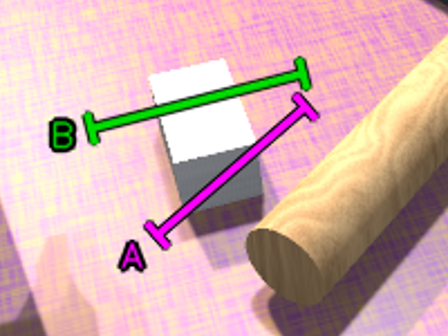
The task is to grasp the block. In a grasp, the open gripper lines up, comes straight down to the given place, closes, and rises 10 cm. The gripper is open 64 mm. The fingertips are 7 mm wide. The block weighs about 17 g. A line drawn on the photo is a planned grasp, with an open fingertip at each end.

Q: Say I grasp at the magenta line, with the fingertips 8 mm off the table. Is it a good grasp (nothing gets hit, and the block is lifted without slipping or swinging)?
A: No.
